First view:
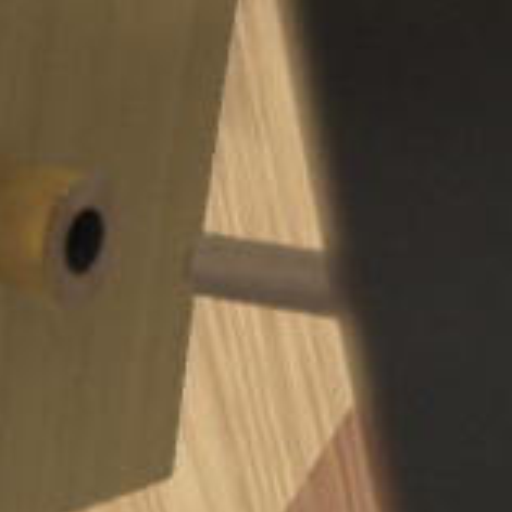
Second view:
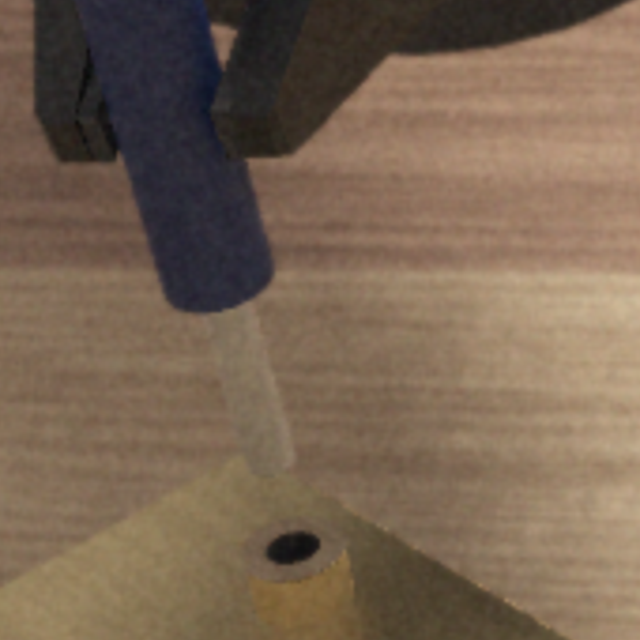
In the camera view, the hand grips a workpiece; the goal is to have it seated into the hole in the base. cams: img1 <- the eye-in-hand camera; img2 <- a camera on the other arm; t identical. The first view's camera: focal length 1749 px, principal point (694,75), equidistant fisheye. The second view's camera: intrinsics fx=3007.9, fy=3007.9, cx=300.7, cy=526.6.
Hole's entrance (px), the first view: (83,241)
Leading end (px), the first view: (194,262)
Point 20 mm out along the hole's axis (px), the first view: (360,309)
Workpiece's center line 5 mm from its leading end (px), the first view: (267,274)
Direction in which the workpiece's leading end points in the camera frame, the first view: [-0.98, -0.11, 0.17]
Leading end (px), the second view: (272,466)
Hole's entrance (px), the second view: (293,548)
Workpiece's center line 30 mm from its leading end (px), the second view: (180,143)
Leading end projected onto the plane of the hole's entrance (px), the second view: (291,552)
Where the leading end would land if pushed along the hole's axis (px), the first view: (87,235)
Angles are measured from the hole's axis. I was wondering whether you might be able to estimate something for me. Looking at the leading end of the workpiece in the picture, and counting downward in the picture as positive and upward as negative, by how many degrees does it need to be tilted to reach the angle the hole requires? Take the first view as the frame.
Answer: -4.0°
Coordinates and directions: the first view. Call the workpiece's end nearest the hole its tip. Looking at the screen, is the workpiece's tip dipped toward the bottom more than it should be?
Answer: Yes
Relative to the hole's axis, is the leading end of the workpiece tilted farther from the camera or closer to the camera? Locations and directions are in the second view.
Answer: Farther
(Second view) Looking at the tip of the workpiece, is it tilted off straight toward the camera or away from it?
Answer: Away
